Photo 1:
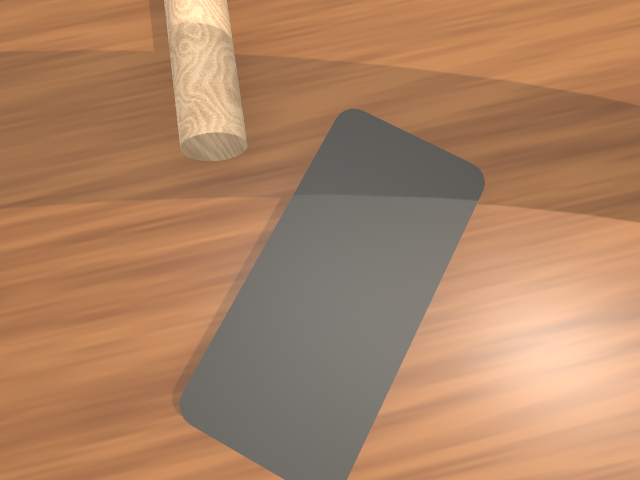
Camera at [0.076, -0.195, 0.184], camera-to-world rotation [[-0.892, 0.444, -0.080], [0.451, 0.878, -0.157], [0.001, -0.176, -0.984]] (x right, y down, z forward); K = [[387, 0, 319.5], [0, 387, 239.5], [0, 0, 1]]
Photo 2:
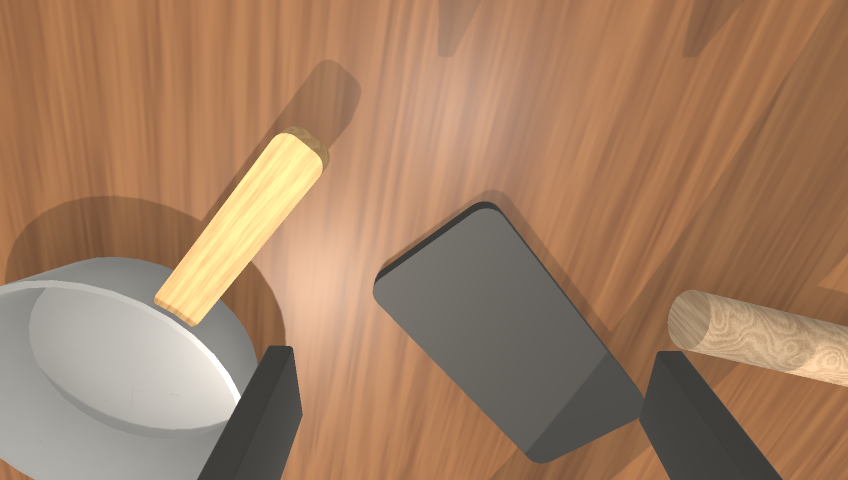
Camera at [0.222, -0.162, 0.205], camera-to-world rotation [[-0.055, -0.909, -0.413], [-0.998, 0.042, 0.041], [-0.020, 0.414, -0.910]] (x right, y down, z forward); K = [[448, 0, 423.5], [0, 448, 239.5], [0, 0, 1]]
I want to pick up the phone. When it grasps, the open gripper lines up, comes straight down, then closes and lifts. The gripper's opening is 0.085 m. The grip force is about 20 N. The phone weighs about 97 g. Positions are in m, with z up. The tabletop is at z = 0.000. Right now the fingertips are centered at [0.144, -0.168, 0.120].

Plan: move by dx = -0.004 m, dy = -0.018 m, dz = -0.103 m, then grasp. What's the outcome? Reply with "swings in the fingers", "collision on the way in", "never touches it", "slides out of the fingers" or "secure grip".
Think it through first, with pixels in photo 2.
Open fingertips: [400, 229] and [586, 231]
Their height above the table: 0.016 m
Way in: clear.
Between the pads: nothing. They close 0.007 m short of it.
Answer: never touches it
